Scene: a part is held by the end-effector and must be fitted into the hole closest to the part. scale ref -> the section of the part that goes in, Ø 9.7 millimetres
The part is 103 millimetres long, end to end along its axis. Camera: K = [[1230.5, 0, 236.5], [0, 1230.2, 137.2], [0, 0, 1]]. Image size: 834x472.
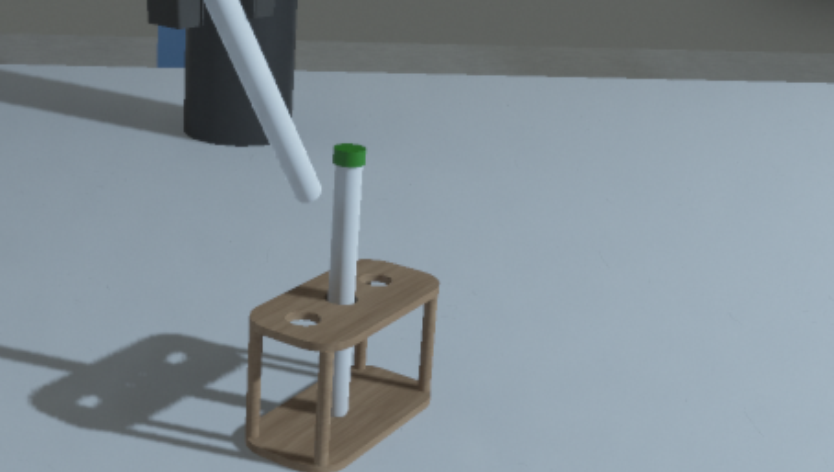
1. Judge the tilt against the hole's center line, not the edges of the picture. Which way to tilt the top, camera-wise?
Away from the camera.
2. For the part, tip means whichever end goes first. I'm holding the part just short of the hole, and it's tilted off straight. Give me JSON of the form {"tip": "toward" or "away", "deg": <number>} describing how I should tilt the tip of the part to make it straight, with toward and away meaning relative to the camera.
{"tip": "toward", "deg": 26}
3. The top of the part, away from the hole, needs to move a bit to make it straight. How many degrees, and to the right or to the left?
21° to the right
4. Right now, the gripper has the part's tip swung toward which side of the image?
Right
